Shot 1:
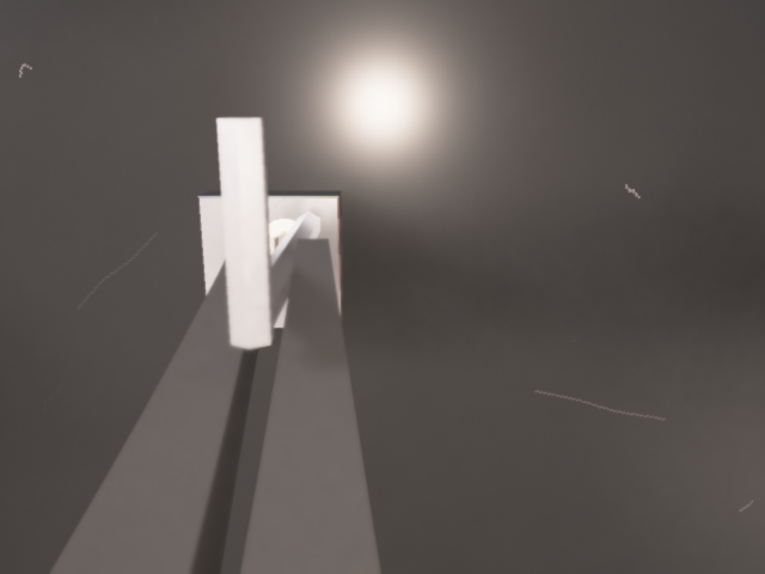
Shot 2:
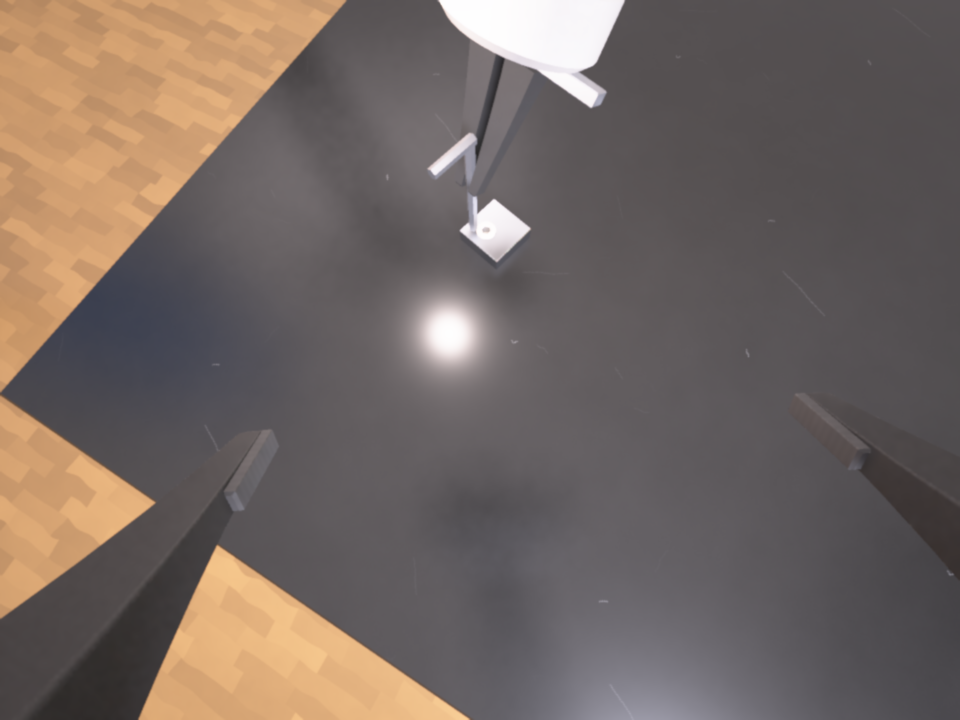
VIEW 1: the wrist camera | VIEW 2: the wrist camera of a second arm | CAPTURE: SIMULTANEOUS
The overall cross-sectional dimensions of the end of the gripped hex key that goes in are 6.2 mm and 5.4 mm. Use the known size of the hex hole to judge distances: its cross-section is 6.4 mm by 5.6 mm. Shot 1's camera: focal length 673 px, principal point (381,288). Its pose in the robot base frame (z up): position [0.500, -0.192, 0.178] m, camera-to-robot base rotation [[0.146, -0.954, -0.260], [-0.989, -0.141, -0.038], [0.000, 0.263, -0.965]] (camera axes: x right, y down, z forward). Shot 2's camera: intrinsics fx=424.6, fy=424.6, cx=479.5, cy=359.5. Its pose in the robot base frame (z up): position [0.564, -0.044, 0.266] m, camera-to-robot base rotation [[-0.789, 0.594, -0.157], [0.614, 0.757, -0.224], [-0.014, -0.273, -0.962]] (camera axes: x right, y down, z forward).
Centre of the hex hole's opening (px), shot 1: (285,246)
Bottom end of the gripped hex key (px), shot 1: (309,223)
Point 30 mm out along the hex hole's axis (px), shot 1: (265,275)
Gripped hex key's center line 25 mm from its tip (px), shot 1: (297,244)
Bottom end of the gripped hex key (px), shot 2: (473,227)
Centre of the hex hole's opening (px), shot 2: (486,229)
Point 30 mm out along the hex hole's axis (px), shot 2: (486,201)
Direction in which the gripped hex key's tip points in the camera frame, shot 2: [0.01, 0.27, 0.96]
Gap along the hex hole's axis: 0.0017 m
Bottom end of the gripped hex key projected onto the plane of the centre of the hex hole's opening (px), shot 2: (473,229)
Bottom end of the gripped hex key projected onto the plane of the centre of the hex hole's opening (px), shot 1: (310,222)
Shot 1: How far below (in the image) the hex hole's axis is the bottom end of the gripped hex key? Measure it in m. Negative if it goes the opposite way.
-0.0059
